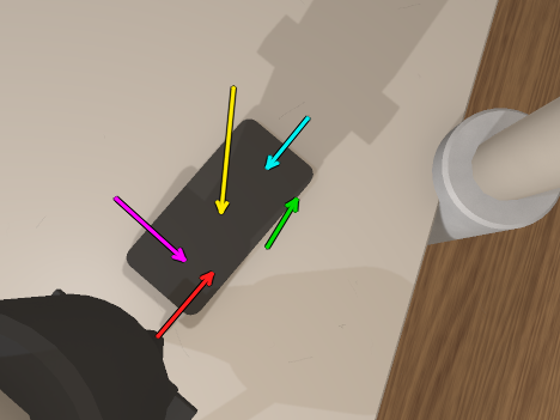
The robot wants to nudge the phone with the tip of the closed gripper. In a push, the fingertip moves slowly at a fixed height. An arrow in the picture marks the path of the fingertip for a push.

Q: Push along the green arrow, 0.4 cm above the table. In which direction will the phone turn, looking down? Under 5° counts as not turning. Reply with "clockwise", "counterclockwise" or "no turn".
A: no turn
